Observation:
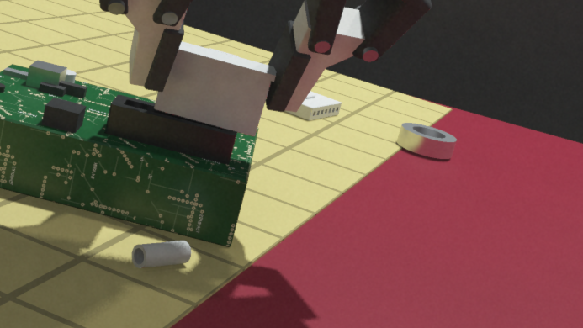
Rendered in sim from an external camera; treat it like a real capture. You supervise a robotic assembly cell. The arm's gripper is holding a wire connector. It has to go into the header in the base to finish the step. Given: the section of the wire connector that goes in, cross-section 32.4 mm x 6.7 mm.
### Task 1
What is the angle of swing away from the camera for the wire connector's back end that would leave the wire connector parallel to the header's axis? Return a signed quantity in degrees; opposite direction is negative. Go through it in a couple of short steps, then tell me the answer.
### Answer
If it were straight, the wire connector would be seen about 76° from end-on
It's seen about 67° from end-on
Its back end leans 76 - 67 = 9° toward the camera, so its bottom points away from the camera
So: 9
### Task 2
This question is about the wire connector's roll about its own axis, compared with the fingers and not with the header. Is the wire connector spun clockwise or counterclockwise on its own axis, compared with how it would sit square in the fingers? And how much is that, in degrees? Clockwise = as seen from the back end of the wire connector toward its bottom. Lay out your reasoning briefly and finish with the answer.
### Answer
Across its bottom, its midline runs from (155, 105) to (255, 133)
Square in the fingers, that would run from (154, 111) to (254, 127)
So it's rolled about 15° clockwise
So: Clockwise, 15°
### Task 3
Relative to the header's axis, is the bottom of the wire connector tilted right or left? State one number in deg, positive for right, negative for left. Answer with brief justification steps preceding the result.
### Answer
Bottom at (205, 119)
20 mm back along its center line: (221, 61)
If it were straight, that would be at (220, 57)
The difference has a component of 1.5 px right
At about 3.28 px/mm, that's 1.5 / 3.28 = 0.5 mm
Its back end leans asin(0.5 / 20) = 1° that way, so its bottom points left
So: -1
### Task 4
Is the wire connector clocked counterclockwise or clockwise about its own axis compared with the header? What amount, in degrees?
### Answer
Counterclockwise, 2°
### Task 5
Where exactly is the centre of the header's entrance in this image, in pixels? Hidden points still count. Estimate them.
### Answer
(175, 114)
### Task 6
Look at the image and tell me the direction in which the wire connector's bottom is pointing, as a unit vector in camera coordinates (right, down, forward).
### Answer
[-0.25, 0.87, 0.42]
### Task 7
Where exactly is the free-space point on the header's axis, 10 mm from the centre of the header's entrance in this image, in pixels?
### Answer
(183, 84)
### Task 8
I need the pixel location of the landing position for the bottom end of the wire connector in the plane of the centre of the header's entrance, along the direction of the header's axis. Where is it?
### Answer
(204, 122)
